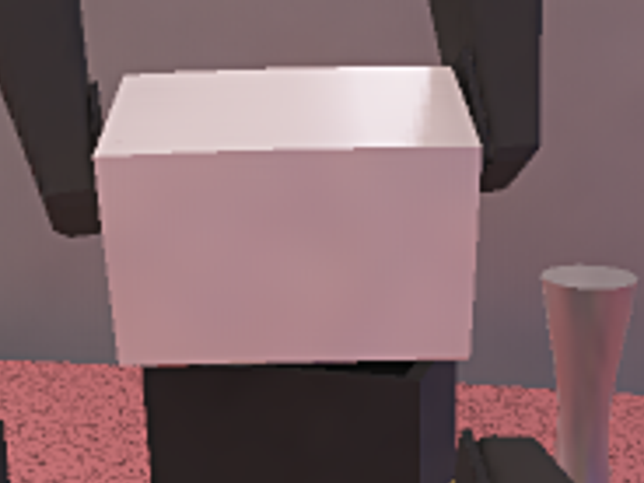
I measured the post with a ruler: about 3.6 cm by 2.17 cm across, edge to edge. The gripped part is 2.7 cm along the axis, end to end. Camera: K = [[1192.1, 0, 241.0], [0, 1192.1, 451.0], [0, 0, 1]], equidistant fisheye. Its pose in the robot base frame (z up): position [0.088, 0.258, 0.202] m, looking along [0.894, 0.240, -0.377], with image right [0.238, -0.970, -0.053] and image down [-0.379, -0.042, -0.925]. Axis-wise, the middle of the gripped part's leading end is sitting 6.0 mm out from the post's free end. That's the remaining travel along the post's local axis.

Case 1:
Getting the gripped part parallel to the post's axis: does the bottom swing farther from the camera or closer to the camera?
closer
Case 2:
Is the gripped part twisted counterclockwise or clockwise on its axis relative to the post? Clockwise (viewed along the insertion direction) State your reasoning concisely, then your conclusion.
Across its bottom, its midline runs from (131, 310) to (456, 303)
Matched to the post, that would run from (145, 285) to (454, 330)
So it's rolled about 18° counterclockwise
Answer: counterclockwise
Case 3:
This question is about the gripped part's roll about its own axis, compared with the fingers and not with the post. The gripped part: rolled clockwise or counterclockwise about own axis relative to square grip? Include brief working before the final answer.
Across its bottom, its midline runs from (131, 310) to (456, 303)
Square in the fingers, that would run from (131, 325) to (450, 289)
So it's rolled about 10° clockwise
Answer: clockwise
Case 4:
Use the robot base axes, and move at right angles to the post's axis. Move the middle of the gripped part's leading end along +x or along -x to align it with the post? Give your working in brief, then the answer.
Move right ≈ 1.0 mm, along [0.20, -0.98, 0.00]
Move farther from the camera ≈ 3.6 mm, along [0.98, 0.20, 0.00]
x: 1.0 × 0.2 + 3.6 × 0.98 = 3.7 mm
Answer: +x
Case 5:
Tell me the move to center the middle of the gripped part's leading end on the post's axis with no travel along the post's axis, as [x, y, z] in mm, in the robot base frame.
[3.7, -0.2, 0.0]
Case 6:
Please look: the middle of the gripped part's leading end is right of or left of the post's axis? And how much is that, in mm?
left, 1.0 mm
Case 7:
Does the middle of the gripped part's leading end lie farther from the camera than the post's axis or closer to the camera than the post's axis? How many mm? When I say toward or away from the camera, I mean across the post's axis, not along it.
closer, 3.6 mm
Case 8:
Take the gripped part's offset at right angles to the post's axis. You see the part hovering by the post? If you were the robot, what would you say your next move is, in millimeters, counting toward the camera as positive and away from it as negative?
-3.6 mm
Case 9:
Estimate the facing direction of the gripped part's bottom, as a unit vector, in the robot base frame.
[0.25, 0.06, -0.97]
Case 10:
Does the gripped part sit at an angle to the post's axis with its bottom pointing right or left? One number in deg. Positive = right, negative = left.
-1
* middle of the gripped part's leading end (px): (293, 306)
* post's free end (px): (303, 343)
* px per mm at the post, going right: 7.8
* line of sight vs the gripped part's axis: 60°
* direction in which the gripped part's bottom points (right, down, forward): [0.05, 0.80, 0.60]
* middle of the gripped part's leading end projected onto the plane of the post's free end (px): (295, 352)
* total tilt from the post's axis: 15°
